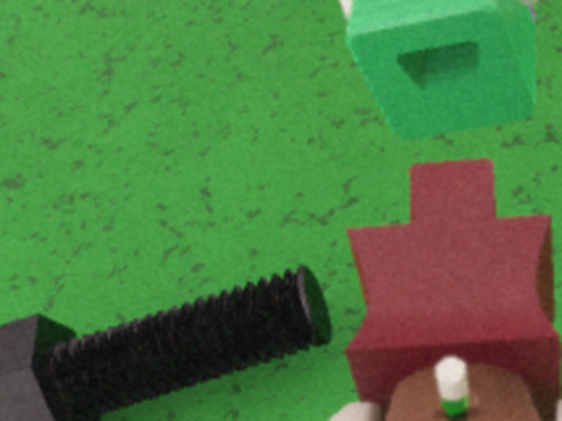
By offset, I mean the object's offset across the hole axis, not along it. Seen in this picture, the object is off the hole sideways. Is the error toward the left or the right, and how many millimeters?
Toward the right, 2 mm
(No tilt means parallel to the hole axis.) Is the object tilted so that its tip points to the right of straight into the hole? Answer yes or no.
no
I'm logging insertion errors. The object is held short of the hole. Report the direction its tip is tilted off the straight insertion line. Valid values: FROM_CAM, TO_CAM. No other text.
TO_CAM
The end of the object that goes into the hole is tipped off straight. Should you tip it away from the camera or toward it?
away
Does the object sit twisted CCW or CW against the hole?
It sits twisted 13° CW.
